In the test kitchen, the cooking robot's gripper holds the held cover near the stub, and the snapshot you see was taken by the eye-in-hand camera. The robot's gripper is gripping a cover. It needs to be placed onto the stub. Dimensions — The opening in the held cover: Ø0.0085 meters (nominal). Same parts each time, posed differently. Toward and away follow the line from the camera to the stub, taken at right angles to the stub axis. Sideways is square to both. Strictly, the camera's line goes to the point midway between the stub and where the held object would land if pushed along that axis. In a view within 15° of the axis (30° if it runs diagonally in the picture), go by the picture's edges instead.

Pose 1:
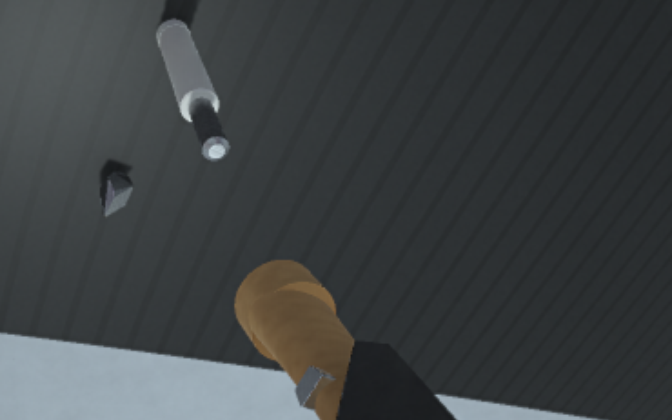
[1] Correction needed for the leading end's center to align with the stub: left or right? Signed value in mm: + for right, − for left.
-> -0.6
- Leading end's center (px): (275, 298)
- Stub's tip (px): (216, 151)
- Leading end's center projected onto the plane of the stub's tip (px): (216, 146)

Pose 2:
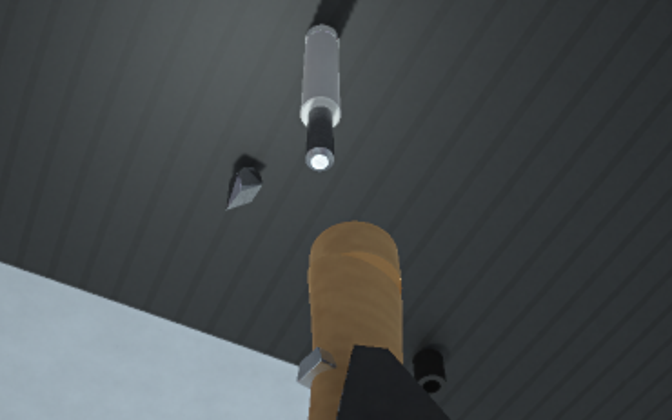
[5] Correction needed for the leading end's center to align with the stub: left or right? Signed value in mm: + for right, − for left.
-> -7.8
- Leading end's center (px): (353, 256)
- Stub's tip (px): (319, 162)
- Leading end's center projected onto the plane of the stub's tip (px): (347, 133)

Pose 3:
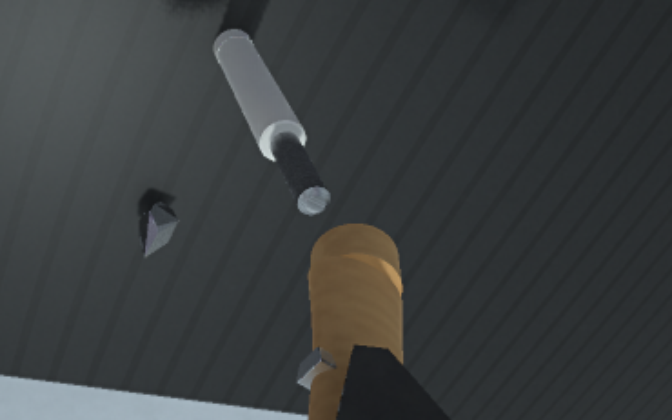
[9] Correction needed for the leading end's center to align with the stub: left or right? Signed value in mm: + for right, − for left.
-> -2.0
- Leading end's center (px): (354, 259)
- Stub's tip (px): (315, 204)
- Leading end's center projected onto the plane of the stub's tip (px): (326, 204)

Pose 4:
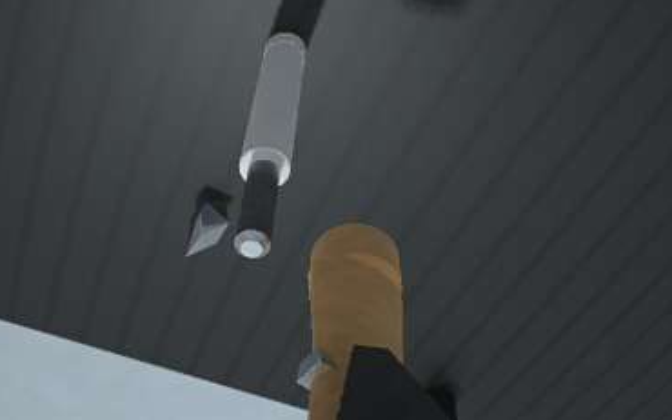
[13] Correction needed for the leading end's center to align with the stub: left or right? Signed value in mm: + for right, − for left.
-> -21.7
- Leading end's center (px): (354, 259)
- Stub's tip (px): (251, 249)
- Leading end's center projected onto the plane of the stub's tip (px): (354, 256)

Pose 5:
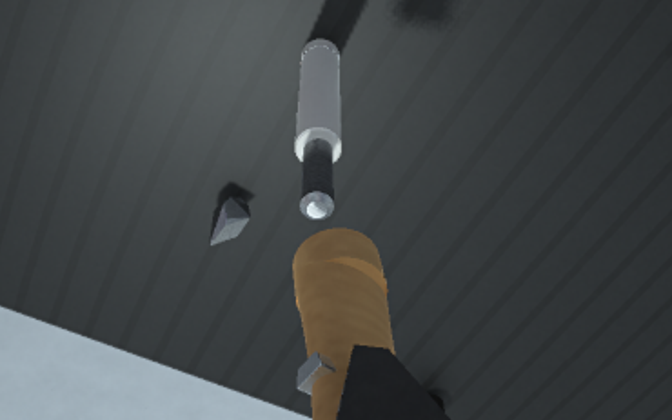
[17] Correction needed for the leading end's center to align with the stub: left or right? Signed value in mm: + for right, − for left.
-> -4.3
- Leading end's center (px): (336, 263)
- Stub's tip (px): (316, 209)
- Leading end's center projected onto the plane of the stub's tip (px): (335, 212)

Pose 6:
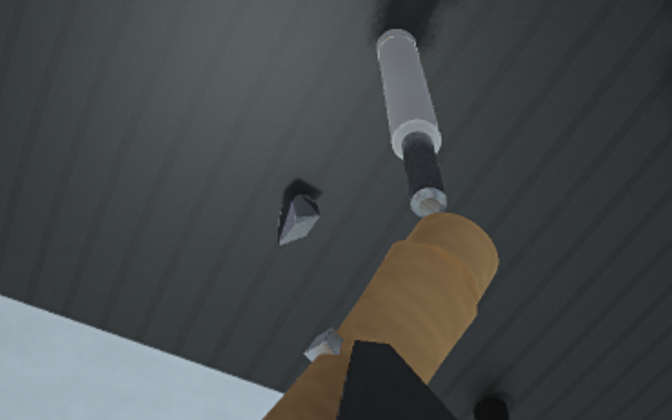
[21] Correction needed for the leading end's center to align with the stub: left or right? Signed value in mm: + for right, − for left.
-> -3.6
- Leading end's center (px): (456, 249)
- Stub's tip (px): (429, 207)
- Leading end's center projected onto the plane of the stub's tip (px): (447, 208)

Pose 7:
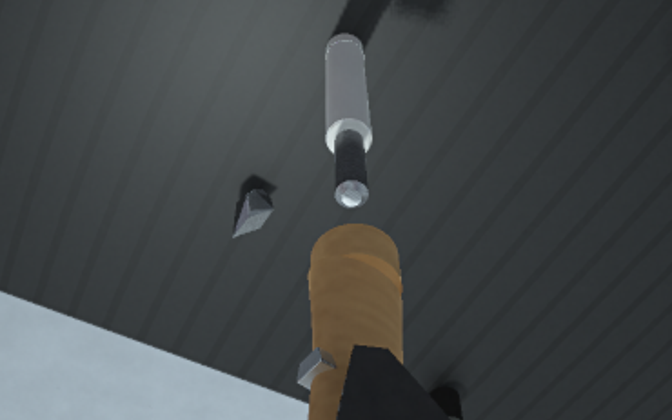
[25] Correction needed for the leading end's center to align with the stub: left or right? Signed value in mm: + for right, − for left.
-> 0.0
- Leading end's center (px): (354, 259)
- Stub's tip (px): (351, 198)
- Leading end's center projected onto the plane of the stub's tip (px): (351, 198)
